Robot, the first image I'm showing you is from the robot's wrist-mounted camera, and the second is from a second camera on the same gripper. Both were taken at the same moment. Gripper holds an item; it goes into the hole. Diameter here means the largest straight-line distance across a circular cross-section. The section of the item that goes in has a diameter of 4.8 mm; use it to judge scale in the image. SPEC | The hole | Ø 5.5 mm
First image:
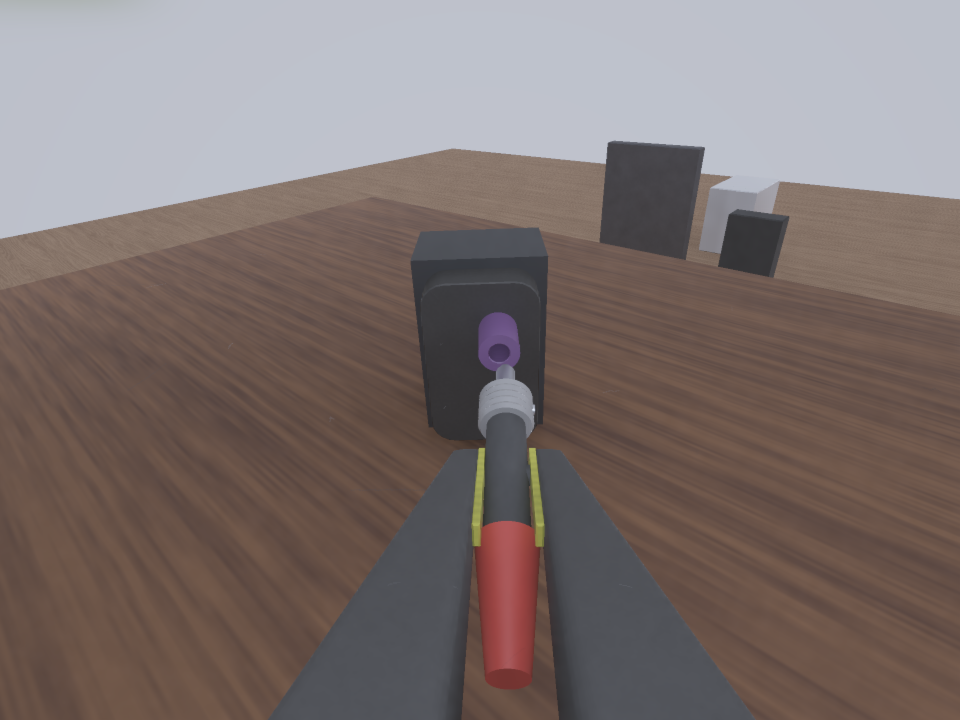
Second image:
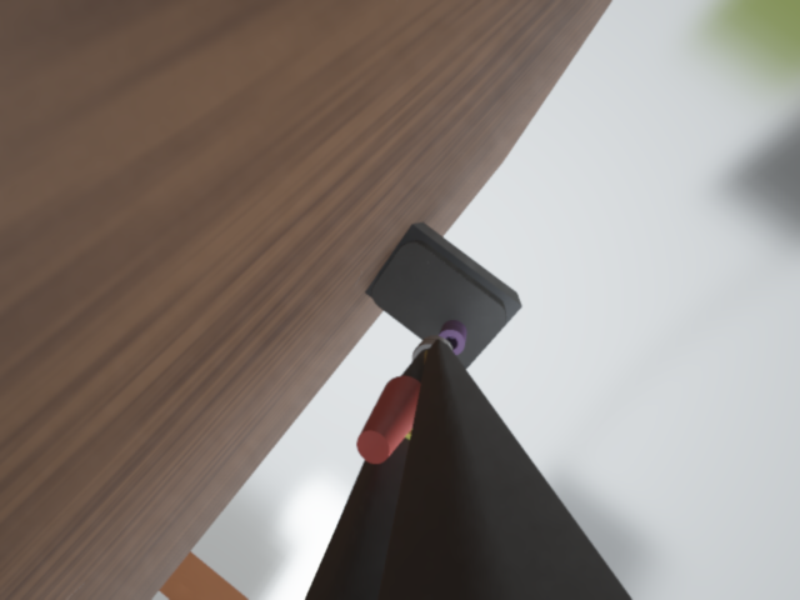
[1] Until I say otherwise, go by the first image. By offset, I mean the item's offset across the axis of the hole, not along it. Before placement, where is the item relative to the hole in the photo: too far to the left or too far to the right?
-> It's too far to the right.
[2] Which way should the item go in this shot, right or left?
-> It should go left.
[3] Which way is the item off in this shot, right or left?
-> It's off to the right.
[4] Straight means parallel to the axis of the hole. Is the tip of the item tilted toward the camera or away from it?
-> toward
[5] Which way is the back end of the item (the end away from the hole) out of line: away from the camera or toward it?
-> Away from the camera
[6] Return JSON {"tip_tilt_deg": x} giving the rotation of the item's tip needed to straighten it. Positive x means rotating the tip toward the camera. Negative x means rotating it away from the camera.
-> {"tip_tilt_deg": -5}
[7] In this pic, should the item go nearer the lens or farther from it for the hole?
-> Nearer
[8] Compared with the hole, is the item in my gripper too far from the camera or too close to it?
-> It's too far from the camera.
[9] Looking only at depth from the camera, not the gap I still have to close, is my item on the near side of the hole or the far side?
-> It's on the far side.
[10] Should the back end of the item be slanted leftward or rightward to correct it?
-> It should be slanted rightward.
